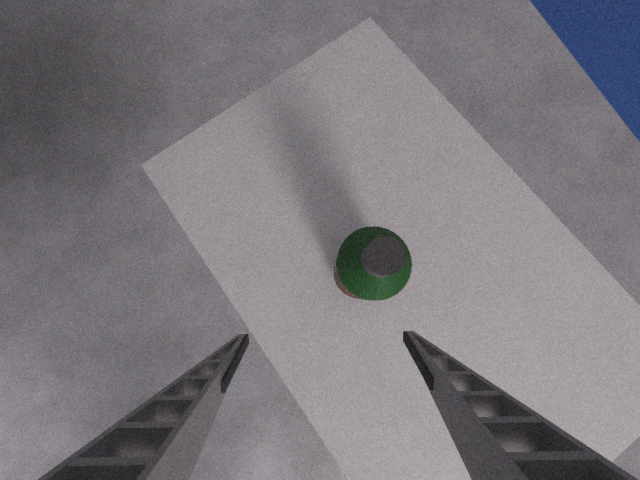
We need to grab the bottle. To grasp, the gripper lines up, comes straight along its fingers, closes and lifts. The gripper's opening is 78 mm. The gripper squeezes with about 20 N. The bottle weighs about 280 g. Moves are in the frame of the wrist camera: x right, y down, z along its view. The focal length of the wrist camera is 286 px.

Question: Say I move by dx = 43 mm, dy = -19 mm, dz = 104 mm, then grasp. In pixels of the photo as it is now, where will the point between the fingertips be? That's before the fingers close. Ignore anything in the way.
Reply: (372, 274)

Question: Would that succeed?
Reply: Yes

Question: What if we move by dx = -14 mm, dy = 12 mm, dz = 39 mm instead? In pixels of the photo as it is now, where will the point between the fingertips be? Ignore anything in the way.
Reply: (302, 335)

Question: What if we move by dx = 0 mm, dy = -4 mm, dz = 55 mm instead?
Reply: (324, 304)

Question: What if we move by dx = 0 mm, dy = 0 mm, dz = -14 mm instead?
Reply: (326, 347)
